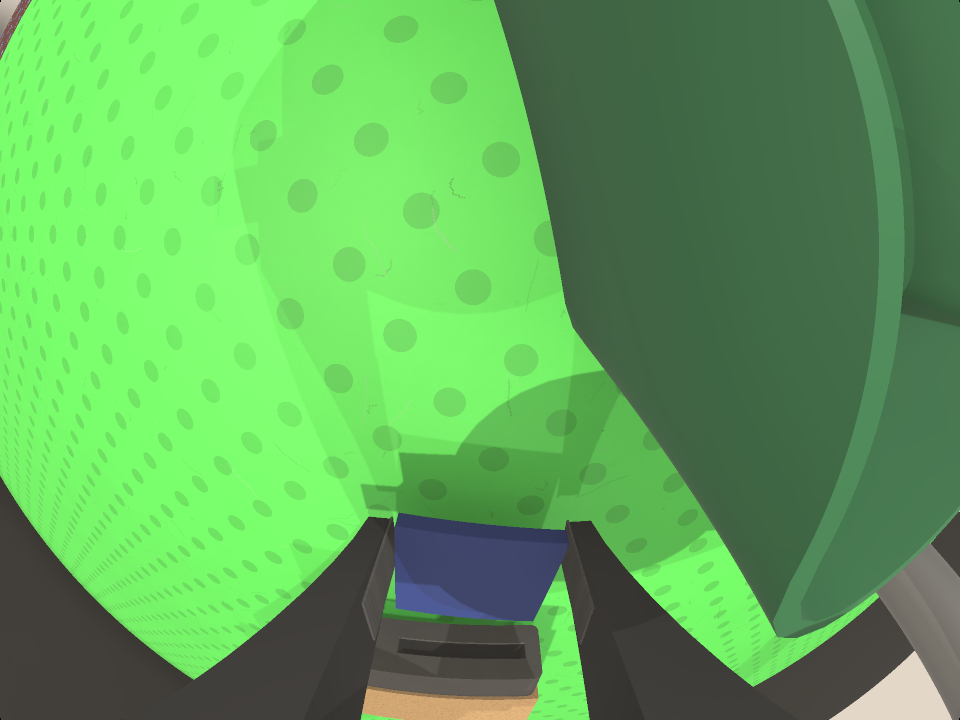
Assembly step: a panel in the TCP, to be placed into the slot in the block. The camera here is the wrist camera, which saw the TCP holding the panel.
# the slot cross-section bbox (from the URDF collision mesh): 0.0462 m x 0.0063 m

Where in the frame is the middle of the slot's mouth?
[461, 650]
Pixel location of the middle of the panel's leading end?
[465, 611]
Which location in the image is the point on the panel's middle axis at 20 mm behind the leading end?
[473, 578]
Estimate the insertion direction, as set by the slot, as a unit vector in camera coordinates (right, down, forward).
[-0.03, 0.94, 0.35]
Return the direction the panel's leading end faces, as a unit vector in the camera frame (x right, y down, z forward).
[-0.14, 0.93, 0.34]
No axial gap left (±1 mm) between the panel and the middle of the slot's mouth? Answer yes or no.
no
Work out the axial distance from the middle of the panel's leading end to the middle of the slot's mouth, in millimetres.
22.1
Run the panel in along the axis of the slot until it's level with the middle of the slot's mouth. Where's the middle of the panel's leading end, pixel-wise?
[465, 639]
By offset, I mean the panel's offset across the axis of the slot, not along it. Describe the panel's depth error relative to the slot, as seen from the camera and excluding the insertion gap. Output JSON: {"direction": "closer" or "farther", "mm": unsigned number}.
{"direction": "farther", "mm": 5.0}
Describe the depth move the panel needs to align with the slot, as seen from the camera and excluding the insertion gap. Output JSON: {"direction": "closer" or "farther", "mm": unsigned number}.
{"direction": "closer", "mm": 5.0}
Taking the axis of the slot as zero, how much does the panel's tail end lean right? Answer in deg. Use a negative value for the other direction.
7
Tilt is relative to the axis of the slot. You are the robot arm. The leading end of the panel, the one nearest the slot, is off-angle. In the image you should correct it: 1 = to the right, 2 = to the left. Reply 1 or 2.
1
